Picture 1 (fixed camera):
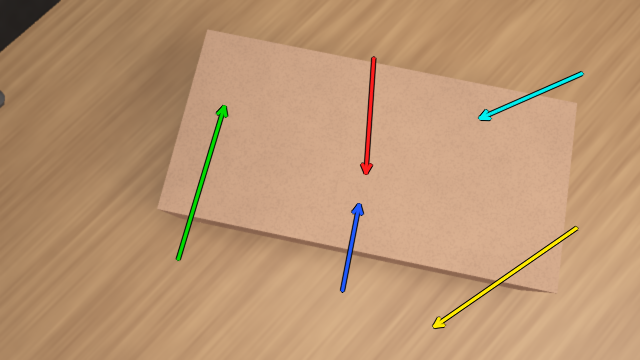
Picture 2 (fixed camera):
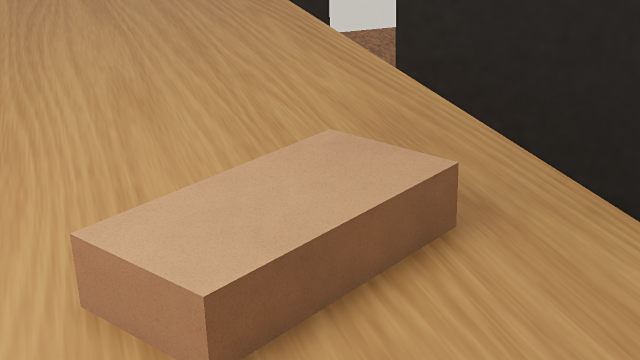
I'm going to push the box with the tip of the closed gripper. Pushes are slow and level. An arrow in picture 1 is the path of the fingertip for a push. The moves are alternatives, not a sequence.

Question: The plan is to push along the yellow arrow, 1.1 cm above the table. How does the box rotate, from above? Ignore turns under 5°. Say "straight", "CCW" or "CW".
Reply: CW

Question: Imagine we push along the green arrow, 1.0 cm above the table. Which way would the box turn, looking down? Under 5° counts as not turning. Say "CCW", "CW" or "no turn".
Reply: CW
